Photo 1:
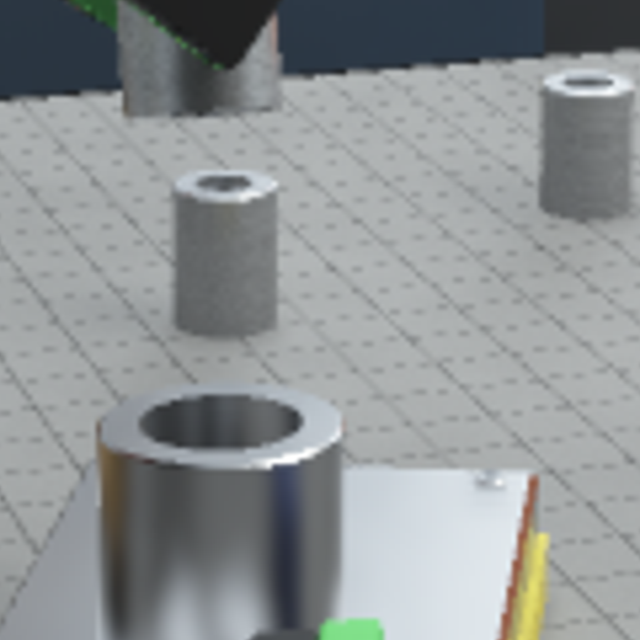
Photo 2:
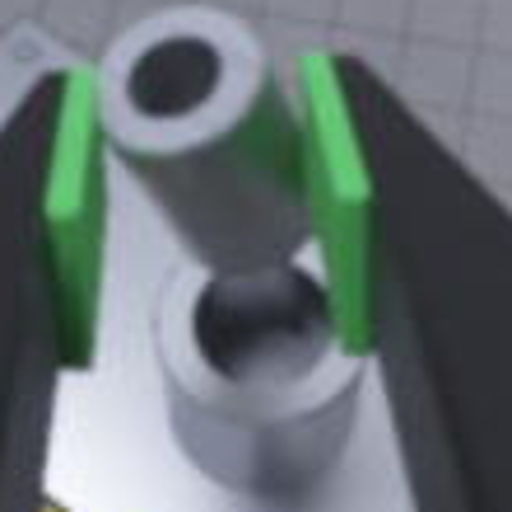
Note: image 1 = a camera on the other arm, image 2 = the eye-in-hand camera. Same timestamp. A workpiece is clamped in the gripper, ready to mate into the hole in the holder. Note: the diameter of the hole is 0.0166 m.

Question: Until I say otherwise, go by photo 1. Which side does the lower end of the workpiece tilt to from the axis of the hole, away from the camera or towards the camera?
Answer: towards
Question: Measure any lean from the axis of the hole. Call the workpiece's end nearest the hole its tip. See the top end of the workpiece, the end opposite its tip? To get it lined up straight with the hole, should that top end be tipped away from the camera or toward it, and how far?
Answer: Toward the camera, 17 degrees.
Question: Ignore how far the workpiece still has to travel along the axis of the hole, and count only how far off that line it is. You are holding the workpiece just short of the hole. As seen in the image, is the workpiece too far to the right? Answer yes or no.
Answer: No
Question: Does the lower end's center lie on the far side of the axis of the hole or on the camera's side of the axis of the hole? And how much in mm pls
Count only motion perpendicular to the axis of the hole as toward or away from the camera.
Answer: 0.9 mm to the far side
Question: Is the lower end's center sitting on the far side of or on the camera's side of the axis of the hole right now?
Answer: far side
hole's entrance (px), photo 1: [220, 422]
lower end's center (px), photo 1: [203, 114]
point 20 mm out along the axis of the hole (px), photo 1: [219, 233]
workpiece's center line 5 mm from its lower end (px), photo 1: [200, 64]
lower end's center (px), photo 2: [249, 204]
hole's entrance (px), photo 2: [263, 321]
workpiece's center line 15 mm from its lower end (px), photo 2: [199, 121]
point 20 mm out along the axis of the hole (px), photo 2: [264, 248]
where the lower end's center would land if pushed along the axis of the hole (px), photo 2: [250, 328]
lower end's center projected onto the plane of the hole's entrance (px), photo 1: [206, 419]
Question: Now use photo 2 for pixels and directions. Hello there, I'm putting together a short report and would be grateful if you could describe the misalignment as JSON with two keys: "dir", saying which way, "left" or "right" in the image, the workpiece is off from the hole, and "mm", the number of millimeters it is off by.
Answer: {"dir": "left", "mm": 1.4}
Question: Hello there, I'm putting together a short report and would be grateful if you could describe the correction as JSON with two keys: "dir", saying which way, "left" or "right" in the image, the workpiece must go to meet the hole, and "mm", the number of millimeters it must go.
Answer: {"dir": "right", "mm": 1.4}
